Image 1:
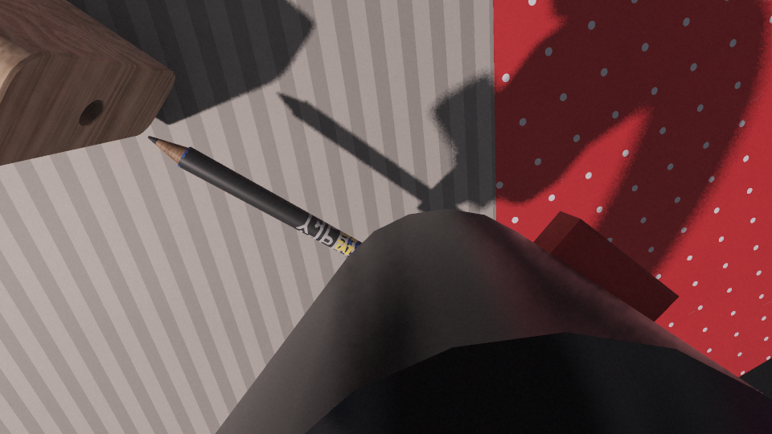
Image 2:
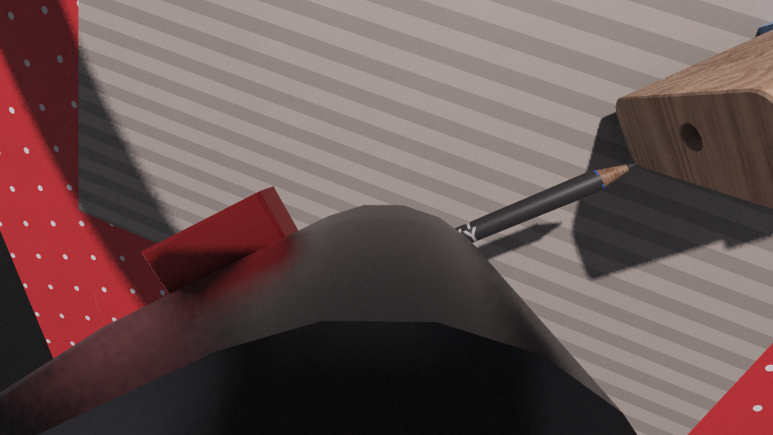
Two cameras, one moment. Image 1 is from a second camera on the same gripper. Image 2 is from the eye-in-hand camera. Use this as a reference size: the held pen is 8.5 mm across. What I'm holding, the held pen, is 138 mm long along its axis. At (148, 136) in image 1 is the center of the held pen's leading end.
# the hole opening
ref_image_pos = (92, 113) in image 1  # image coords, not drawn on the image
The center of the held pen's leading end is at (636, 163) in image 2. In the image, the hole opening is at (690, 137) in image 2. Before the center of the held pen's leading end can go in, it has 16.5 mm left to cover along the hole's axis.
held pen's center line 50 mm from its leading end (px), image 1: (277, 207)
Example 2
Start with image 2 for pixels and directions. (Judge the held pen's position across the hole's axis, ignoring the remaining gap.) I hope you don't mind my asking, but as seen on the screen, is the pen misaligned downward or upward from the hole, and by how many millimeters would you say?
Downward, 1.6 mm
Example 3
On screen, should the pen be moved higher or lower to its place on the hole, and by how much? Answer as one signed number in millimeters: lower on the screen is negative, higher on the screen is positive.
+1.6 mm
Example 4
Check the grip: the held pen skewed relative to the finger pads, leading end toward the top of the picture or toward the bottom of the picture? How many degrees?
up, 2°
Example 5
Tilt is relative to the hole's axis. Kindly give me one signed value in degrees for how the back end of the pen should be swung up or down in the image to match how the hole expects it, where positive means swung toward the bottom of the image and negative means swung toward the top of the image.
-2°
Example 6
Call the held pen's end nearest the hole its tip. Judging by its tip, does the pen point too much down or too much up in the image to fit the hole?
up
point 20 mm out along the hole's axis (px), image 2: (625, 163)
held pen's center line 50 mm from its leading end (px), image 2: (501, 219)
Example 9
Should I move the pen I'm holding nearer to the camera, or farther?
I should move it nearer.
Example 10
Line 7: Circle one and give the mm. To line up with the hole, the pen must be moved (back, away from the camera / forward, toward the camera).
Forward, toward the camera, 2.4 mm
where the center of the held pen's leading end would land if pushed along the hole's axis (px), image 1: (98, 107)
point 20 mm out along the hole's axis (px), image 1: (153, 148)
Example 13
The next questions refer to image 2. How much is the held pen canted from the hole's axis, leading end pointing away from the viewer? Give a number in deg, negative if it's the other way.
-1
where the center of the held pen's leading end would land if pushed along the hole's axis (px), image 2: (689, 143)
